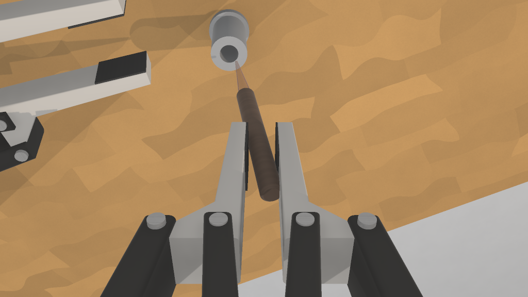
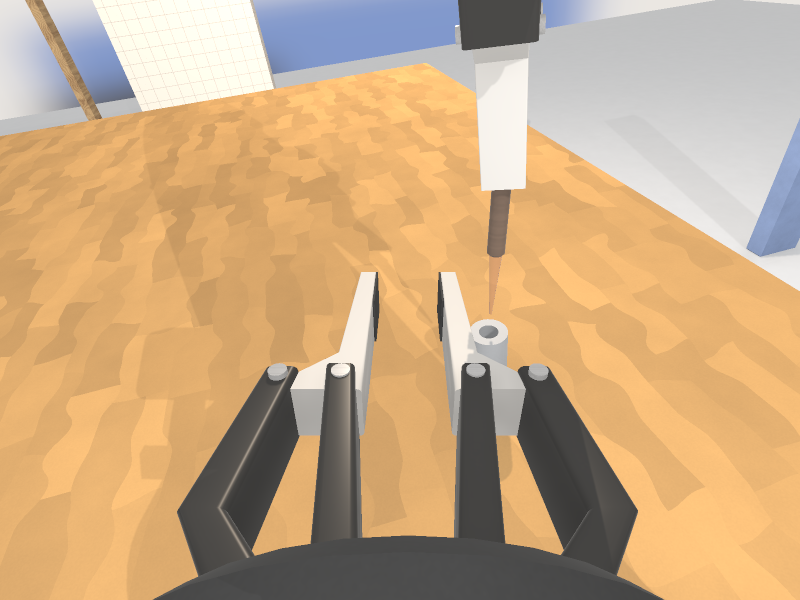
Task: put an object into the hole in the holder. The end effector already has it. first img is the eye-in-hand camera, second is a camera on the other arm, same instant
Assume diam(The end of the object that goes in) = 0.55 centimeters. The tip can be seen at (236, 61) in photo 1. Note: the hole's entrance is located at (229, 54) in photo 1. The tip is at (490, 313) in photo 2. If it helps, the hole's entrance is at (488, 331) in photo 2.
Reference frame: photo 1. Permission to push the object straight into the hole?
No. Tilt the object's tail end 6° to the left and 3° nearer to the camera, pivoting on its tip. Move the object 3 mm to the left. Then guide it straight in.
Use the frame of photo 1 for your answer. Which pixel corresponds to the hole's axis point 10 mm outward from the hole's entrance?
(229, 62)
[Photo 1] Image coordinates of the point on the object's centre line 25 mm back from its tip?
(243, 88)
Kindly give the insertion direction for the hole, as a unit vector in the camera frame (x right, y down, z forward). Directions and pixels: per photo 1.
[-0.06, -0.56, 0.83]
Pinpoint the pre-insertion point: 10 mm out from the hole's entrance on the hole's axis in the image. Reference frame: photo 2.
(488, 315)
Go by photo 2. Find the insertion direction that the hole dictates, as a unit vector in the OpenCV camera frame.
[0.10, 0.78, 0.61]
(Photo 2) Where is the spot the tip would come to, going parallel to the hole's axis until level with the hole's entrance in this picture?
(490, 326)
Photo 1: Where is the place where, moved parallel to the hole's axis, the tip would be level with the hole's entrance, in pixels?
(236, 55)
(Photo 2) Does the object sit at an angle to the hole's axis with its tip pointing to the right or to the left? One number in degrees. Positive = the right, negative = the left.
-4
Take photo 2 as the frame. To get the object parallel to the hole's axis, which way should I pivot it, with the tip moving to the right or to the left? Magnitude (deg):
4° right
